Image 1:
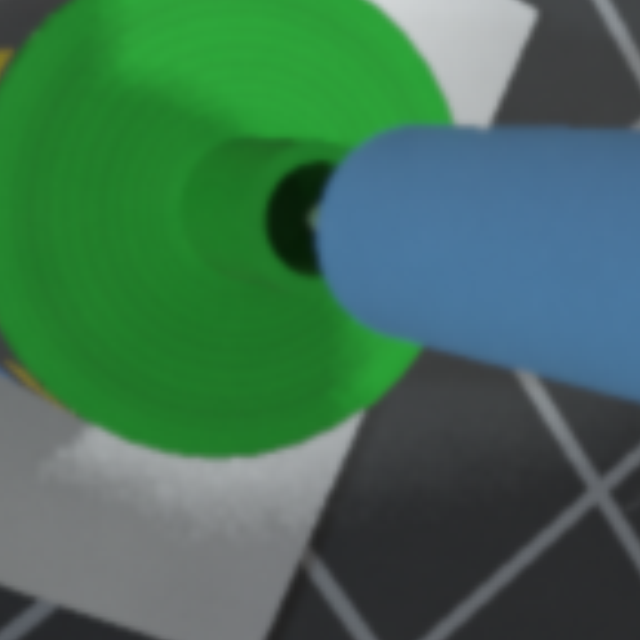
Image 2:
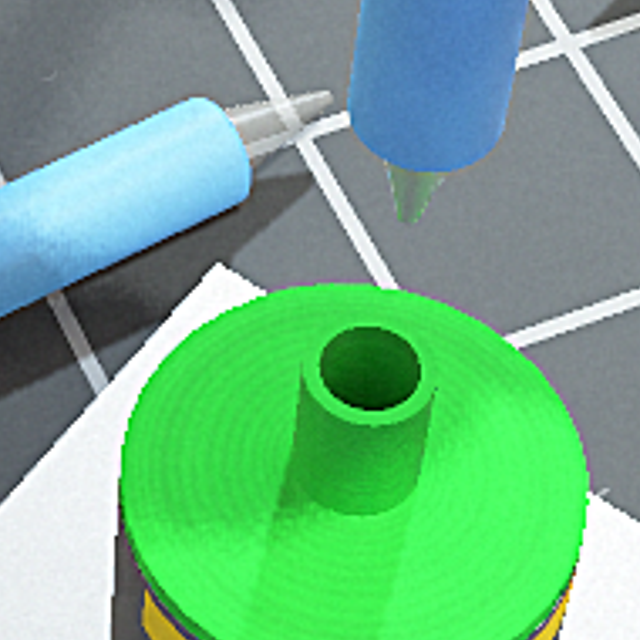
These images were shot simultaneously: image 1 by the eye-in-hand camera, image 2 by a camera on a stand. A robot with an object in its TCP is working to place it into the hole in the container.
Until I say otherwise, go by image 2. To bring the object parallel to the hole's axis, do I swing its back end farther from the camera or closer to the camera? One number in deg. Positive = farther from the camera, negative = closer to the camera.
0

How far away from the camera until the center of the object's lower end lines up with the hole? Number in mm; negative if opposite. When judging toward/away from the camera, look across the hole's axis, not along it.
-7.5

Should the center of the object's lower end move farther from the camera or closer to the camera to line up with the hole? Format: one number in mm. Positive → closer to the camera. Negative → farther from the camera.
7.5

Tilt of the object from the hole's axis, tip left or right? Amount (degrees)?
0°
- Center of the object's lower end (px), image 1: [321, 218]
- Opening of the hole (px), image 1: [320, 219]
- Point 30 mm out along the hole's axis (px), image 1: [463, 242]
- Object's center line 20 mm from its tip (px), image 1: [425, 233]
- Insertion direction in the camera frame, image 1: [-0.52, -0.07, 0.85]
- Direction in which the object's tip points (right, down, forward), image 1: [-0.52, -0.06, 0.85]
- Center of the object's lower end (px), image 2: [408, 216]
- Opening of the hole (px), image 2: [370, 368]
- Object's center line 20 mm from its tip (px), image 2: [427, 102]
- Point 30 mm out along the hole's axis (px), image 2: [394, 207]
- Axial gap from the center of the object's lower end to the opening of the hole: 18.7 mm
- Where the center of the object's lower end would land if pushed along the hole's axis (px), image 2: [392, 314]
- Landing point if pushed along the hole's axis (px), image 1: [243, 206]

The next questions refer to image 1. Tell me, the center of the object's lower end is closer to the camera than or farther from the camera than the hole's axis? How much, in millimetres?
7.7 mm closer
